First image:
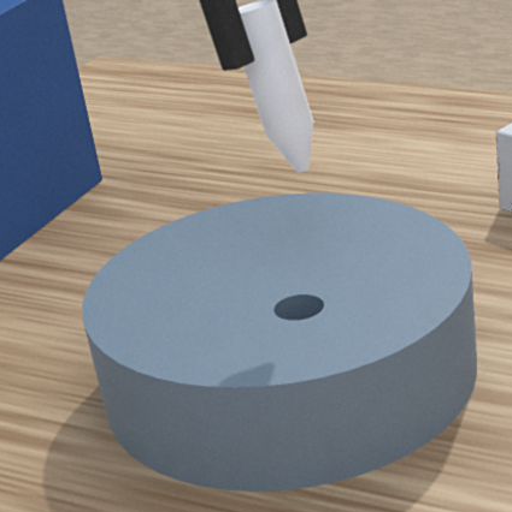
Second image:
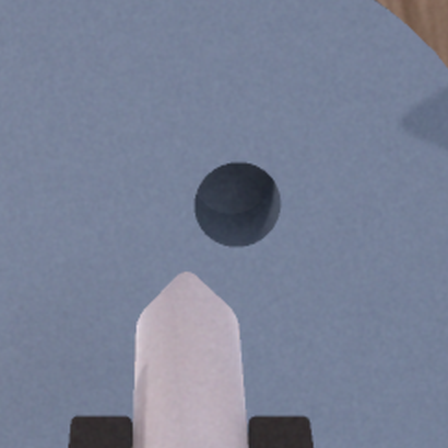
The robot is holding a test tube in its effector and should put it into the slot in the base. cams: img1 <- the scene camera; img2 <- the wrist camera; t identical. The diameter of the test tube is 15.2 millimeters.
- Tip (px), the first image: (303, 169)
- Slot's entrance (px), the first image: (298, 307)
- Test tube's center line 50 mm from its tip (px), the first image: (252, 11)
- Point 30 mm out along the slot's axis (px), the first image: (287, 224)
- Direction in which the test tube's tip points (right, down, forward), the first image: [0.27, 0.88, 0.39]
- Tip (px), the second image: (186, 282)
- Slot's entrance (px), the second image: (237, 205)
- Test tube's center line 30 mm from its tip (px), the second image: (189, 402)
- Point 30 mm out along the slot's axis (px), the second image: (246, 254)
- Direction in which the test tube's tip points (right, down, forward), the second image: [0.00, -0.66, 0.75]
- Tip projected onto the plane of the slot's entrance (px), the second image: (183, 205)
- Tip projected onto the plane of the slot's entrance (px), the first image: (319, 293)
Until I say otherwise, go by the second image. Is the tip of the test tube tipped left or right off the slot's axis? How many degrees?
Right, 1°
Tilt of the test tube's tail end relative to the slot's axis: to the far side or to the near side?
Far side
